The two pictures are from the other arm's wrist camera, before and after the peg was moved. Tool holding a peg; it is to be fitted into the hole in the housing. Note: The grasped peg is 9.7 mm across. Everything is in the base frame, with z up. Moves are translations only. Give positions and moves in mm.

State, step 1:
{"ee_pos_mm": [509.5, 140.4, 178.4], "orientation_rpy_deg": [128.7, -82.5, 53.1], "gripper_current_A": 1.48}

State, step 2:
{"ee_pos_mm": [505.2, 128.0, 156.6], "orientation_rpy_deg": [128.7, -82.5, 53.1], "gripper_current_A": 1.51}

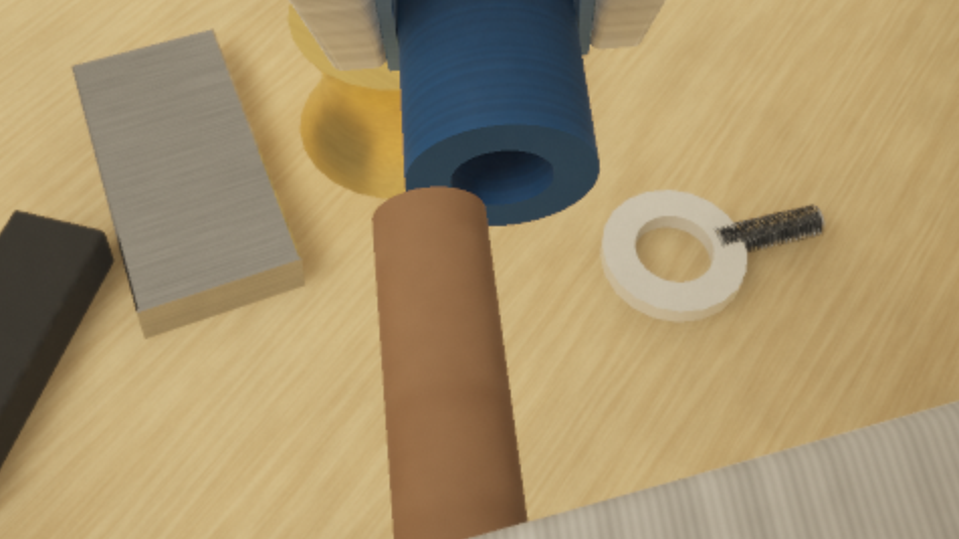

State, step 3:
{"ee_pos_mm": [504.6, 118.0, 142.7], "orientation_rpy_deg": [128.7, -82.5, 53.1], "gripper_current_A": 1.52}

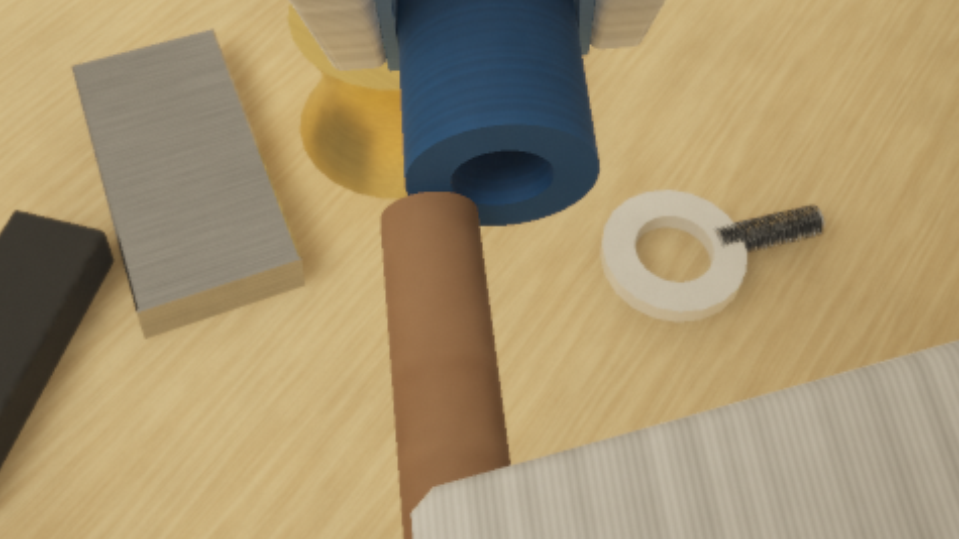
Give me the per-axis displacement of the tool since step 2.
[-0.6, -10.0, -13.9]

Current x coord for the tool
504.6

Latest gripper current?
1.52 A
